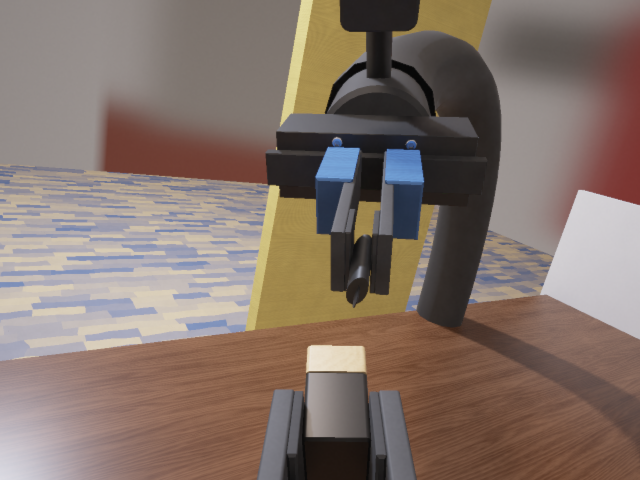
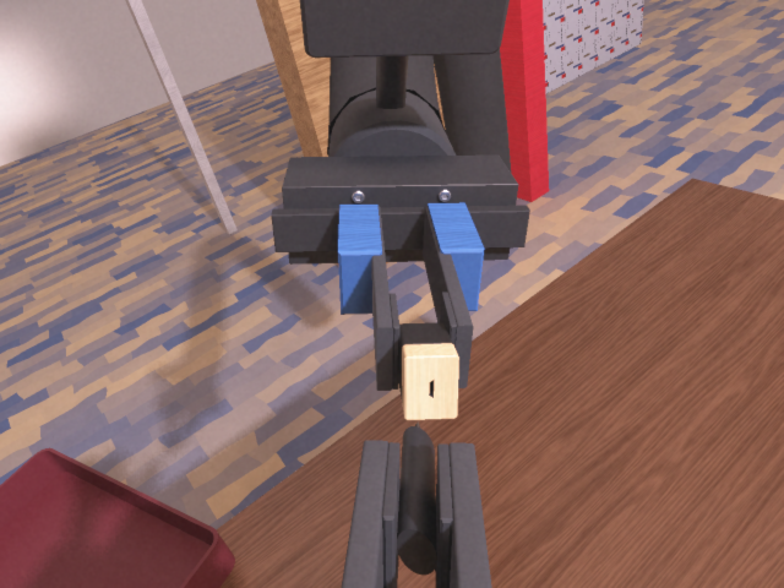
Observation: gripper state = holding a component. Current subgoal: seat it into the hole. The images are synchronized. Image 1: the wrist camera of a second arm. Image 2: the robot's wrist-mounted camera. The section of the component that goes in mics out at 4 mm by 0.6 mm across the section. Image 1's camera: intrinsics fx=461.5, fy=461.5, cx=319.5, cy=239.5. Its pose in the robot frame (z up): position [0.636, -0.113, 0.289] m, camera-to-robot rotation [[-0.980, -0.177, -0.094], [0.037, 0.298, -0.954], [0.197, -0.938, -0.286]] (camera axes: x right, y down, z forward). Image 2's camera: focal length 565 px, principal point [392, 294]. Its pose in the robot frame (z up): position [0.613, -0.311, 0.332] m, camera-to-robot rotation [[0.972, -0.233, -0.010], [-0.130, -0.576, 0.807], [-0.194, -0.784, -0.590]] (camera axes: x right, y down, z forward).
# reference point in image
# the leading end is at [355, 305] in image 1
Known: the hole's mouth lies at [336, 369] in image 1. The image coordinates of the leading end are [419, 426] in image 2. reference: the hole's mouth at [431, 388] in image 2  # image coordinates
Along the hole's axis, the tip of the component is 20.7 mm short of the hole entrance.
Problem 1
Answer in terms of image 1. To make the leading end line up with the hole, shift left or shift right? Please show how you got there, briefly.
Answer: Leading end at [355, 305], hole at [336, 369]
Gap along the axis ≈ 20.7 mm
Pushed straight in, it lands at [358, 364]
Its miss has a component of 22.2 px right
Scale that way ≈ 4.09 px/mm
Offset = 22.2 / 4.09 = 5.4 mm
Answer: Left

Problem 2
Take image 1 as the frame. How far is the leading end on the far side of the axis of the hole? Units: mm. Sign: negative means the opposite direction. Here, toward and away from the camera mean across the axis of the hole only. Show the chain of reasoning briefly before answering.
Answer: Image 1: leading end at [355, 305], hole at [336, 369]
Image 2: leading end at [419, 426], hole at [431, 388]
Let g be the gap along the axis, d the offset away from image 1's camera, and s the offset to the right in image 1
s ≈ 5.4 mm
In image 1 it looks 17.3 mm out along the axis: 0.78 g - 0.63 d + 0.02 s = 17.3
In image 2 it looks 6.8 mm out along the axis: 0.47 g + 0.85 d - 0.25 s = 6.8
Solving: g = 20.6 mm, d = -1.8 mm
Answer: -1.8

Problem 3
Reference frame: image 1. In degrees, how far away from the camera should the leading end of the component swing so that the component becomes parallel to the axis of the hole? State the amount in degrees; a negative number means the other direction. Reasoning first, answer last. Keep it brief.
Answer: Leading end at [355, 305]
30 mm back along its center line: [362, 251]
If it were straight, that would be at [352, 242]
The difference has a component of 8.3 px away from the camera
At about 2.41 px/mm, that's 8.3 / 2.41 = 3.4 mm
Its back end leans asin(3.4 / 30) = 7° that way, so its leading end points toward the camera
Answer: 7

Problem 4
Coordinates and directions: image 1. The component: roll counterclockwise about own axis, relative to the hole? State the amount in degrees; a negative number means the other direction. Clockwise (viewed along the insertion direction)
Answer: 19

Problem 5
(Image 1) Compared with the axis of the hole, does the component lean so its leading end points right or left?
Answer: Left
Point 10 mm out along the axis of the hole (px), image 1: [336, 338]
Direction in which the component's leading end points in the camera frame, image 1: [-0.14, 0.48, -0.86]
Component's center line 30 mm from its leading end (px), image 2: [417, 538]
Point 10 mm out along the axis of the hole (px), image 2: [437, 408]
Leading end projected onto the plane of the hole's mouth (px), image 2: [410, 382]

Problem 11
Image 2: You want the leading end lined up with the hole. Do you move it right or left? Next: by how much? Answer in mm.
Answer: Right, 4.8 mm

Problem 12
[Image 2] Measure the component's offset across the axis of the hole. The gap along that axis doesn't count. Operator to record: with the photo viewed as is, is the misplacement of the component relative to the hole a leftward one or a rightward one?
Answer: Leftward
